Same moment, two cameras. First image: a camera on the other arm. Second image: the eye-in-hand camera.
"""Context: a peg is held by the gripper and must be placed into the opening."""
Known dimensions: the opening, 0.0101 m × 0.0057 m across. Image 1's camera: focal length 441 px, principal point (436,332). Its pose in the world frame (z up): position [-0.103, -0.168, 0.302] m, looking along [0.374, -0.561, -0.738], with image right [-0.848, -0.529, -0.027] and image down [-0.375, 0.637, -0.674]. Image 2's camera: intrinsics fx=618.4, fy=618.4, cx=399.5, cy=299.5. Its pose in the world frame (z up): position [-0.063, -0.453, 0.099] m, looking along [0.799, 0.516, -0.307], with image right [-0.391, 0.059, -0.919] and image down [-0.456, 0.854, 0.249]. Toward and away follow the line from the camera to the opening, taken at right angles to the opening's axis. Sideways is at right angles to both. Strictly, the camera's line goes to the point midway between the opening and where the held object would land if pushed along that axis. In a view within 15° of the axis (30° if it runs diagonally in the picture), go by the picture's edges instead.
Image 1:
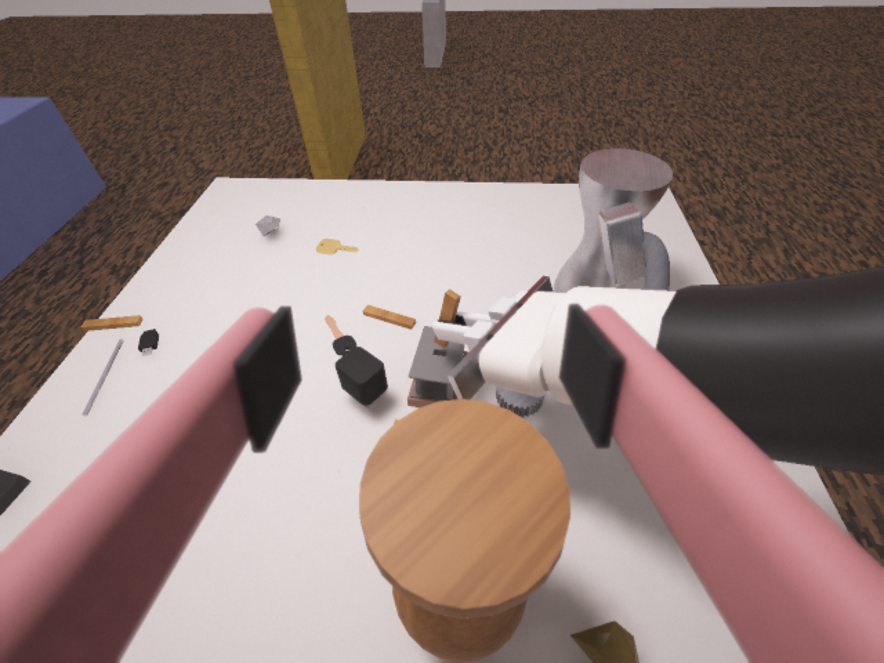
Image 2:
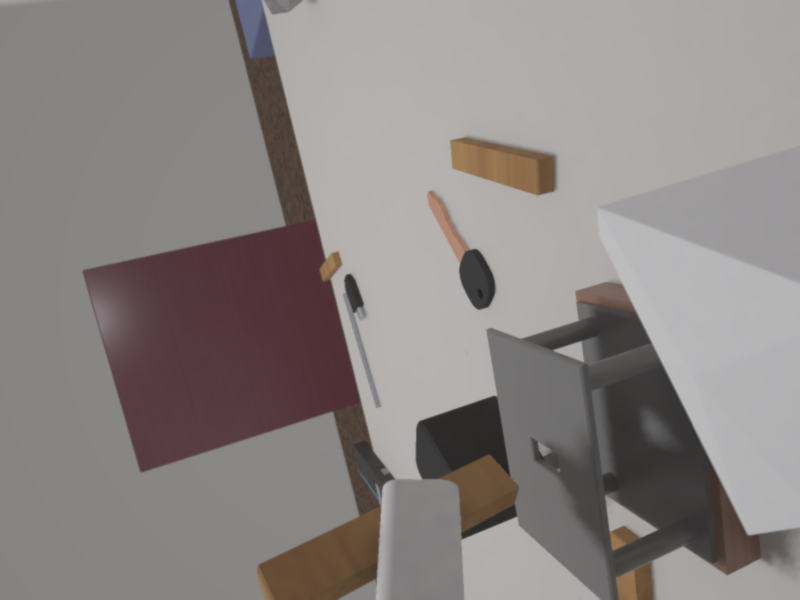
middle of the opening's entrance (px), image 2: (545,458)
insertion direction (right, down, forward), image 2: [0.92, -0.25, 0.31]

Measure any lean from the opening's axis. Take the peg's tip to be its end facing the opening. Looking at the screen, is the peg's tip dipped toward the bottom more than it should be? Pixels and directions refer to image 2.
No
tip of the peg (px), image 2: (503,478)
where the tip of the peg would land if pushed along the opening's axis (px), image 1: (441,352)
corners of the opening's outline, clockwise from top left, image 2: (530,438), (556,454), (560,479), (534,461)
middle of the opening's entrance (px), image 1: (439,352)
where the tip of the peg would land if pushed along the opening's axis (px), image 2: (548,460)
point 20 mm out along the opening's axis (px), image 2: (464,489)
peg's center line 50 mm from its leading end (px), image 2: (282,590)

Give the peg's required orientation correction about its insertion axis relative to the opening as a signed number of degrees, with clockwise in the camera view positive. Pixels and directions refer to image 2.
-27°
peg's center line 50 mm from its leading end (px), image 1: (452,296)
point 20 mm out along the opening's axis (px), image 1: (439,335)
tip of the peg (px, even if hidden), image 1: (441,343)

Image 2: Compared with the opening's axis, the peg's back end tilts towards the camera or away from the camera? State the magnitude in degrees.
towards, 9 deg

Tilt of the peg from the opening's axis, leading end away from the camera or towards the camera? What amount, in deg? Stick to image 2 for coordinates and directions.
away, 9 deg
